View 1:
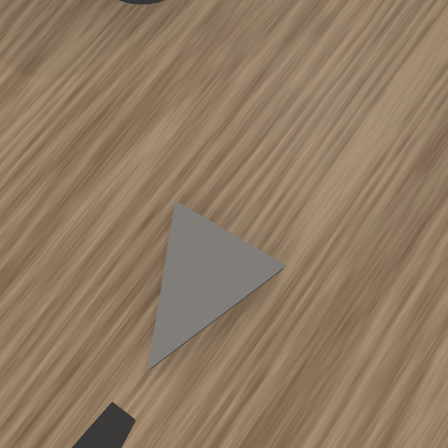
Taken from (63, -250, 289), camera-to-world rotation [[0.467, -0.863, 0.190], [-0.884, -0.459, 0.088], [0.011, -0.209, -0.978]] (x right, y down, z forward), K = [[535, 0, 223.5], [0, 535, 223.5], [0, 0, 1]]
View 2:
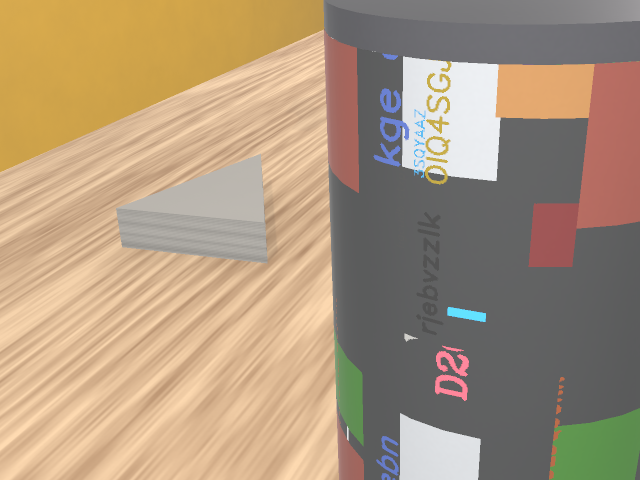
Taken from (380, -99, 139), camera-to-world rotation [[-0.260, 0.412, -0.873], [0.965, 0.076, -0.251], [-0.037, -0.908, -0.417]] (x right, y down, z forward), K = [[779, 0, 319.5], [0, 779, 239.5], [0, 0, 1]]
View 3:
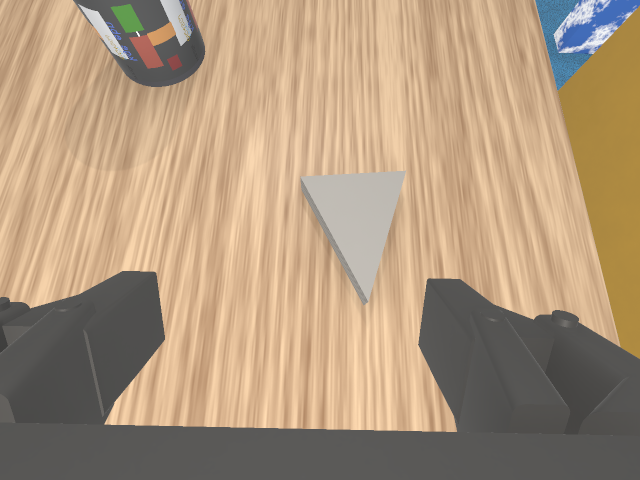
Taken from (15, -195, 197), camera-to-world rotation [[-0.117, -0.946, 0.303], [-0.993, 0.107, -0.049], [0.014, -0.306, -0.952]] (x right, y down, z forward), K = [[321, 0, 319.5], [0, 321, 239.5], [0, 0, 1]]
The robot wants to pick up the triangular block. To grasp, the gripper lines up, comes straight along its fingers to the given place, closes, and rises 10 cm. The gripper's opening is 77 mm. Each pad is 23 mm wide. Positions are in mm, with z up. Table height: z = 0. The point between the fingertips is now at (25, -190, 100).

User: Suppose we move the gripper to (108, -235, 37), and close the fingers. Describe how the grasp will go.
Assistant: The fingers miss it, and close on air.

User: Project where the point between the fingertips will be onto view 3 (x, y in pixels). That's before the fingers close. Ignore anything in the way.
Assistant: (365, 164)

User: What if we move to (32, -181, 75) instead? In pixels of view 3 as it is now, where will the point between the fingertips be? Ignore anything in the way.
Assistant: (271, 300)

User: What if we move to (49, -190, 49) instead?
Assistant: (295, 270)

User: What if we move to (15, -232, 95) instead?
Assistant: (432, 328)
